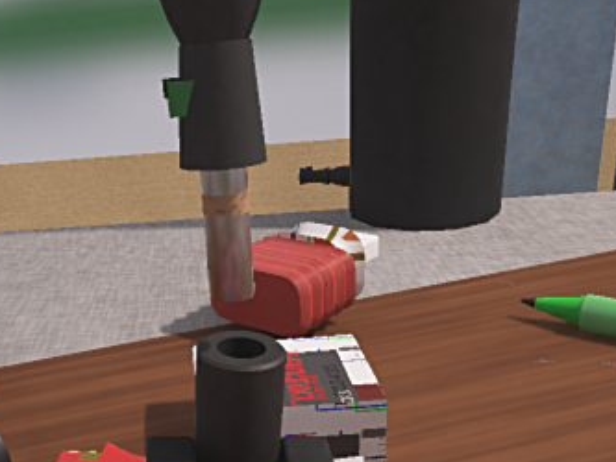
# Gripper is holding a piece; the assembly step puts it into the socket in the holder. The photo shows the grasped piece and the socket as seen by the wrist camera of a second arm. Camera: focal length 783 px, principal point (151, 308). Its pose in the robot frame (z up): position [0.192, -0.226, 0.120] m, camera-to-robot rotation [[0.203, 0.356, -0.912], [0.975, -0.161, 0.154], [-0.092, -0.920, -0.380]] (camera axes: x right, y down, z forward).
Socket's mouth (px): (241, 347)
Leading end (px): (232, 295)
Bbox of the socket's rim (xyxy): [216, 337, 266, 358]
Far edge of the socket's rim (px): (241, 337)
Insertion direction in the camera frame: [0.00, 0.92, 0.38]
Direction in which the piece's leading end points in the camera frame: [0.10, 0.95, 0.31]
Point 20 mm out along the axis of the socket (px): (249, 176)
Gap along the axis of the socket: 6.2 mm
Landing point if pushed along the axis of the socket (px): (230, 345)
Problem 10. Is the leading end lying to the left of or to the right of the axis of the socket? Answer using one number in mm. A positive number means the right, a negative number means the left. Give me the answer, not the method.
-1.3
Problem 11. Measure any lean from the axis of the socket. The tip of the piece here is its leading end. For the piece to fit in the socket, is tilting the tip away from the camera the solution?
Yes
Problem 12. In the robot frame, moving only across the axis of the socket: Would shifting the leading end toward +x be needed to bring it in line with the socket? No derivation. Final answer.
Yes
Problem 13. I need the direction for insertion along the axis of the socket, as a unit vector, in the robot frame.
[-0.02, -0.09, -1.00]
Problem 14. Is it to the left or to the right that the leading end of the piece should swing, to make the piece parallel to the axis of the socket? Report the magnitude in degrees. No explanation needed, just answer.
6° left
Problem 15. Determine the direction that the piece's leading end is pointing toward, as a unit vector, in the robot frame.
[0.07, -0.01, -1.00]
